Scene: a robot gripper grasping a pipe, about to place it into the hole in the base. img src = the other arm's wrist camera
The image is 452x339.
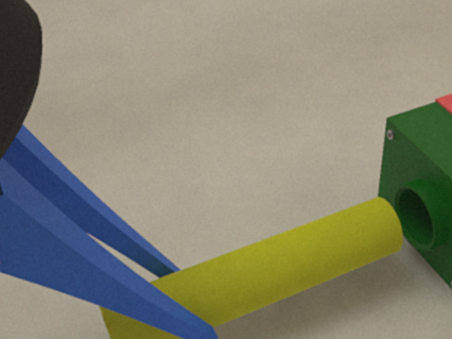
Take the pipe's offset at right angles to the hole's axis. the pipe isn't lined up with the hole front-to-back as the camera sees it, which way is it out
back, away from the camera
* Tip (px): (386, 224)
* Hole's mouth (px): (413, 218)
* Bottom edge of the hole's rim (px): (424, 245)
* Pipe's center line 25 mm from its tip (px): (335, 244)
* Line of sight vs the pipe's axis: 63 degrees
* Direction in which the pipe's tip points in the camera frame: [0.88, -0.33, 0.35]
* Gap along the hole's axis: 11.6 mm
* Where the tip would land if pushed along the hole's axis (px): (408, 216)
